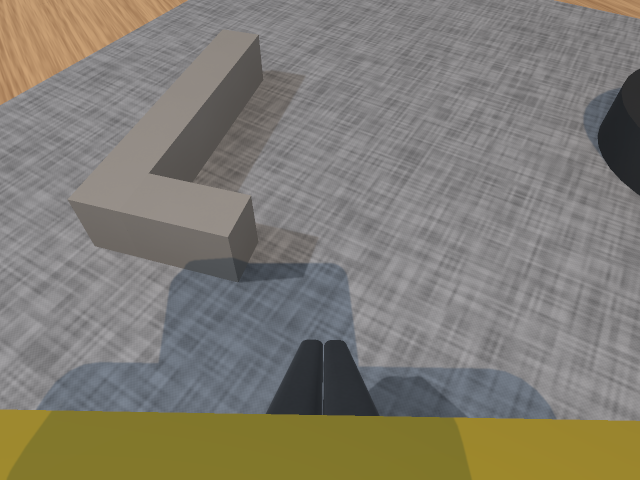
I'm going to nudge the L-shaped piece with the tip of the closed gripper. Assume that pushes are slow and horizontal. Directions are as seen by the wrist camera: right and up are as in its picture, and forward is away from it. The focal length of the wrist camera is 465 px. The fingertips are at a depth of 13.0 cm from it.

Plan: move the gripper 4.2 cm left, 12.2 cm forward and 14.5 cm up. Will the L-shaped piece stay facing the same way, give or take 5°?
No

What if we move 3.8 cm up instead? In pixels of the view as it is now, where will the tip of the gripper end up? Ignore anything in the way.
(323, 228)
